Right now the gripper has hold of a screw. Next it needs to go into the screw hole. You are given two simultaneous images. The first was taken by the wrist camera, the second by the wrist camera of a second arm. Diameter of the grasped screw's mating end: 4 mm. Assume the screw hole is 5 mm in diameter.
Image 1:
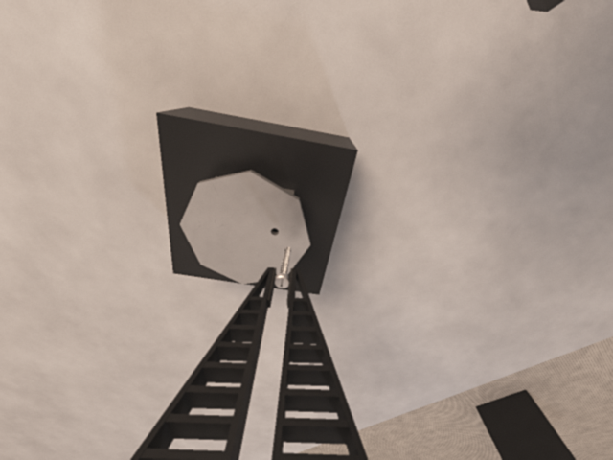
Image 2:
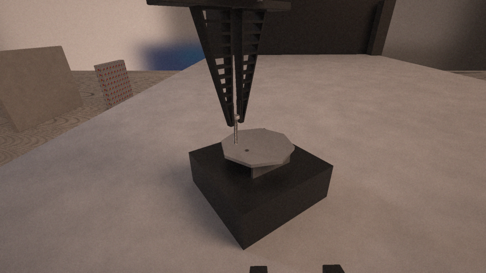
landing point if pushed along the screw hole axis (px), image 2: (235, 151)
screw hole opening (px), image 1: (274, 231)
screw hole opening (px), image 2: (246, 150)
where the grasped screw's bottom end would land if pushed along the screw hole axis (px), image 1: (289, 241)
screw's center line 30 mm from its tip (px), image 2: (235, 116)
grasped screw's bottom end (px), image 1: (288, 249)
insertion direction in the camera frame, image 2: [0.01, 0.89, 0.46]
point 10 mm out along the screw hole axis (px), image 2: (246, 142)
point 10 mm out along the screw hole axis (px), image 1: (272, 240)
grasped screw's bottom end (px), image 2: (235, 143)
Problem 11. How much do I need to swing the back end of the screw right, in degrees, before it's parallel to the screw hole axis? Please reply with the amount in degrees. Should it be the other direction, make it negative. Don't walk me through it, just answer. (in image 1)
1
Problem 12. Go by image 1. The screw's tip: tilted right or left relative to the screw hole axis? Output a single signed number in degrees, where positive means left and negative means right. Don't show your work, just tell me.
-1
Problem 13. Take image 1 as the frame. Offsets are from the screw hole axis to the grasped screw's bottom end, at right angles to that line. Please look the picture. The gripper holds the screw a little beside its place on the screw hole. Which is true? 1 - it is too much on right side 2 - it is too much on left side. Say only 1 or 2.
1
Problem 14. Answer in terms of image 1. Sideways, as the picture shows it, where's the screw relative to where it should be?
Too far right
